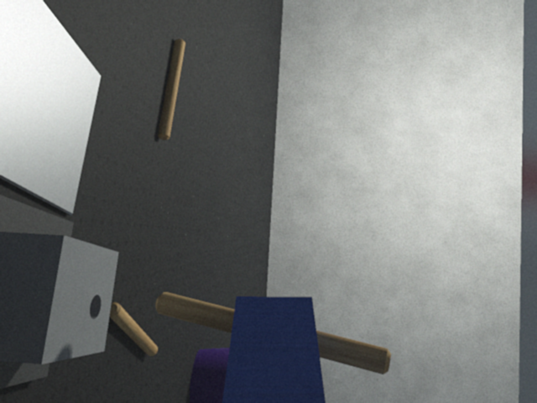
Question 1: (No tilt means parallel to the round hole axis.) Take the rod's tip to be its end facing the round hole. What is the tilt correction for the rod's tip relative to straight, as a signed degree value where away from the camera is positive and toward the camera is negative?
-9°
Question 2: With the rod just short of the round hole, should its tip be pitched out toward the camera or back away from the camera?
Out toward the camera
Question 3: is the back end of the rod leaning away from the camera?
no
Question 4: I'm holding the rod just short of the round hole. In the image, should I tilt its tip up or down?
Down
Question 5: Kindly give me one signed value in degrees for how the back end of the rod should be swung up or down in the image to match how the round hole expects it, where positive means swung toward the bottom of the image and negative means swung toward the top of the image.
-9°
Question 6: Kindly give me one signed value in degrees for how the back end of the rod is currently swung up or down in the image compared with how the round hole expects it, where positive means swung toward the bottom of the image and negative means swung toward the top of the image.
+9°
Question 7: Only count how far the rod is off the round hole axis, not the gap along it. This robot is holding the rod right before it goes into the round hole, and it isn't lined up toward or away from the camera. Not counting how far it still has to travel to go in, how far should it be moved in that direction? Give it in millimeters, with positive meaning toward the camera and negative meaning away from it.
+3.4 mm
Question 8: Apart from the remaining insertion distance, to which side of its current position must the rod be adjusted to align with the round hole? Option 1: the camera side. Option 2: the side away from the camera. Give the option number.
1
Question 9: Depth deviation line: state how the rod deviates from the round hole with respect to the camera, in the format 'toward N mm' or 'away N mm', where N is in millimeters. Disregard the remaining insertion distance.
away 3.4 mm
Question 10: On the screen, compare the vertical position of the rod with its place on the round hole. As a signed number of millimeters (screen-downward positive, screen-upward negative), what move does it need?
+2.6 mm
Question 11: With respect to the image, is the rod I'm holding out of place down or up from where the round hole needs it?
up
